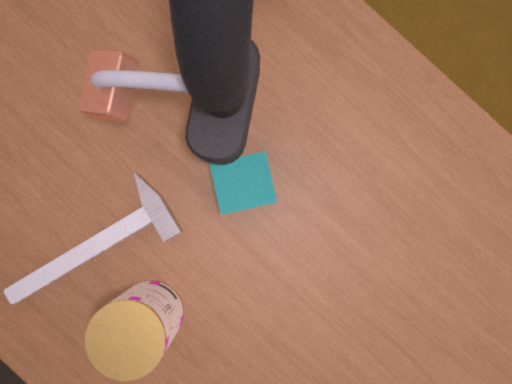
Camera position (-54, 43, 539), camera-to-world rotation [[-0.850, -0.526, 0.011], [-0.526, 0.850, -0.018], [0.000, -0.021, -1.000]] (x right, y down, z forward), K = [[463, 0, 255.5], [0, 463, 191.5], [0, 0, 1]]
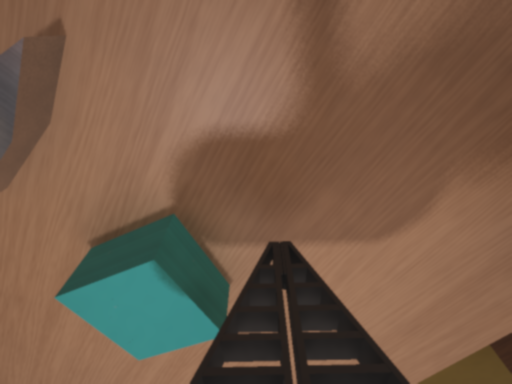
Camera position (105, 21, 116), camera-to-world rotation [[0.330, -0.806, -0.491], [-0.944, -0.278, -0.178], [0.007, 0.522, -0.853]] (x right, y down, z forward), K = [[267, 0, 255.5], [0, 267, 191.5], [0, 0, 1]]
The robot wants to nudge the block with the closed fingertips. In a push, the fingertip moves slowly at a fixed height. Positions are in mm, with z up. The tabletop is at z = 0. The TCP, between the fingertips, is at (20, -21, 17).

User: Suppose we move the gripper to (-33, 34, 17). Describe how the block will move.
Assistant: It slides along with almost no turn.

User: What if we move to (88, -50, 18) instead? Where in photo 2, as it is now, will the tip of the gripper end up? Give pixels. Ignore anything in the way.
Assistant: (410, 146)

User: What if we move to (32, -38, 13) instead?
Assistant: (318, 235)

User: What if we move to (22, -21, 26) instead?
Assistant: (282, 259)

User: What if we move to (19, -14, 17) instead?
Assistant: (265, 247)
